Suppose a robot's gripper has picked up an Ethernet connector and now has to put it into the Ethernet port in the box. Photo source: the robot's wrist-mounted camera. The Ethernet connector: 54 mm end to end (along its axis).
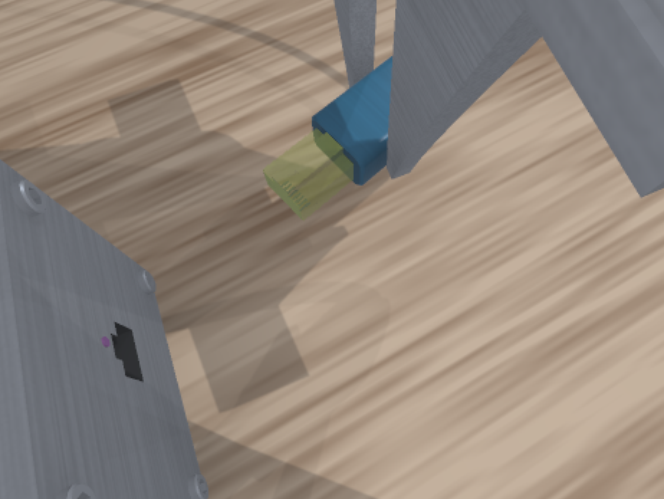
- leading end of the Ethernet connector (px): (283, 196)
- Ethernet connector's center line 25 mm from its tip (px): (369, 127)
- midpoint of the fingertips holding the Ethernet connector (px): (379, 133)
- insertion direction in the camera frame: [-0.92, 0.37, -0.14]
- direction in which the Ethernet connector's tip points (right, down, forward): [-0.71, 0.66, -0.25]
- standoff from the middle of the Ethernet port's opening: 40.0 mm
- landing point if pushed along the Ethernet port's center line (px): (90, 267)
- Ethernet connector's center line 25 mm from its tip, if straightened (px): (392, 155)
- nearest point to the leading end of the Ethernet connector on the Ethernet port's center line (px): (316, 276)
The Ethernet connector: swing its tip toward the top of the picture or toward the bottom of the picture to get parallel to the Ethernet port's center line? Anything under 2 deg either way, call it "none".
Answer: up
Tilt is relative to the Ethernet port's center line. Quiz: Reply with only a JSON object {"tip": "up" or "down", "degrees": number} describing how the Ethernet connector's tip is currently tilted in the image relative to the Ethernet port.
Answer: {"tip": "down", "degrees": 19}
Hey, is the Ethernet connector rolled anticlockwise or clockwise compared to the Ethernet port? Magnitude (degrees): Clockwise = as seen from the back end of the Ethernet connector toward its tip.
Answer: anticlockwise, 8 deg
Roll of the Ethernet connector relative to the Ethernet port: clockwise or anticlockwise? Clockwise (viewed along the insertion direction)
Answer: anticlockwise
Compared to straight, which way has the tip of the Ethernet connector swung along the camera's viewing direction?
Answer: Toward the camera
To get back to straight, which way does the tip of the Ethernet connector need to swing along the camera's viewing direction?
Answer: Away from the camera
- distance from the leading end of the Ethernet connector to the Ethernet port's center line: 18.2 mm
